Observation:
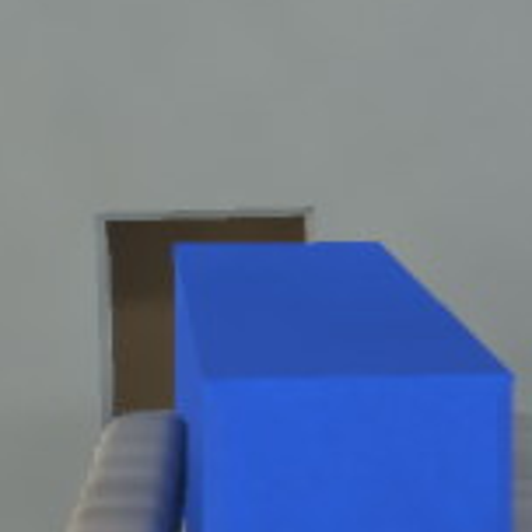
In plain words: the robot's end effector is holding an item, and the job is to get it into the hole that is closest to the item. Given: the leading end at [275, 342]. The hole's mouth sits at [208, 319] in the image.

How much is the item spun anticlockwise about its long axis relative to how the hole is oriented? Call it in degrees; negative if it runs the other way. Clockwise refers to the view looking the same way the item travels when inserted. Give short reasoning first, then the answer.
Across its leading end, its midline runs from [187, 343] to [363, 340]
Matched to the hole, that would run from [187, 345] to [363, 338]
So it's rolled about 1° clockwise
Answer: -1
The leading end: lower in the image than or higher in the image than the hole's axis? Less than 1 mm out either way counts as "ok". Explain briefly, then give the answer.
Leading end at [275, 342], hole at [208, 319]
Gap along the axis ≈ 24.7 mm
Pushed straight in, it lands at [274, 296]
Its miss has a component of 22.5 px toward the top of the picture
Scale that way ≈ 11.45 px/mm
Offset = 22.5 / 11.45 = 2.0 mm
Answer: Higher
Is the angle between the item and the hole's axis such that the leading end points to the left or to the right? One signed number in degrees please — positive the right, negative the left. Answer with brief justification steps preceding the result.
Leading end at [275, 342]
50 mm back along its center line: [346, 501]
If it were straight, that would be at [282, 497]
The difference has a component of 64.0 px to the right
At about 19.37 px/mm, that's 64.0 / 19.37 = 3.3 mm
Its tail end leans asin(3.3 / 50) = 4° that way, so its leading end points to the left
Answer: -4
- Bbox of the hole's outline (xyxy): [104, 216, 310, 421]
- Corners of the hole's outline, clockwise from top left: [104, 222], [305, 216], [310, 415], [111, 421]
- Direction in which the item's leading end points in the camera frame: [-0.10, -0.08, 0.99]
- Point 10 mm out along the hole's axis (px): [205, 337]
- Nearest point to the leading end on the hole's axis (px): [199, 368]
